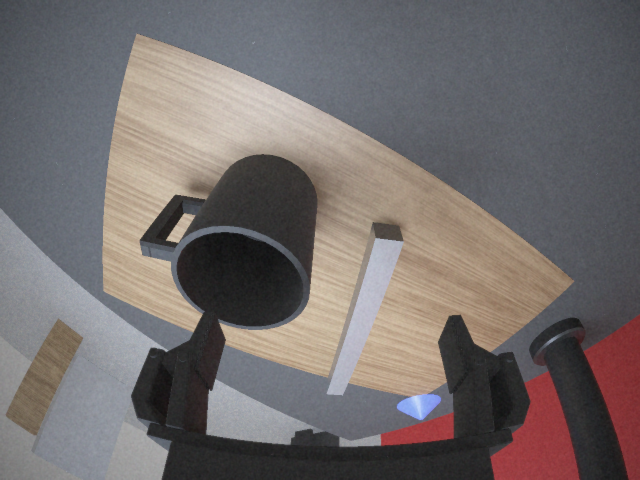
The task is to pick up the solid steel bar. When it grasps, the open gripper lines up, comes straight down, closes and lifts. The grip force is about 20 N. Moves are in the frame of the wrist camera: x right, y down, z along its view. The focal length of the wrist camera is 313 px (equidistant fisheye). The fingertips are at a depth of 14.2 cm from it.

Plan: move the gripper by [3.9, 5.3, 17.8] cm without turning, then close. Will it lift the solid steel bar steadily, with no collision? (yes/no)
yes
